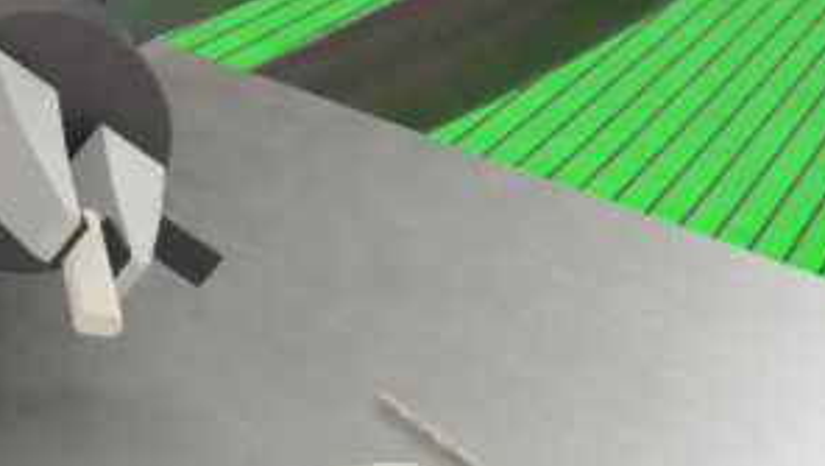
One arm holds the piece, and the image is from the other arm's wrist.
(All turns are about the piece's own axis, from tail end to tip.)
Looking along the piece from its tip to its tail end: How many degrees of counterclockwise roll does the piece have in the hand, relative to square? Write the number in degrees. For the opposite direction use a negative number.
+29.1
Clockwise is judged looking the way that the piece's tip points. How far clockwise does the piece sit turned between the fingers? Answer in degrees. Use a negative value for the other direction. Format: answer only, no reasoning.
+29.1
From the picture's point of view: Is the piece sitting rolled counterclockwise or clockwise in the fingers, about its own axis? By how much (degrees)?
counterclockwise, 29.1°
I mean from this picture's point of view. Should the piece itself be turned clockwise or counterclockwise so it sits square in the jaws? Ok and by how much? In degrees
clockwise, 29.1°
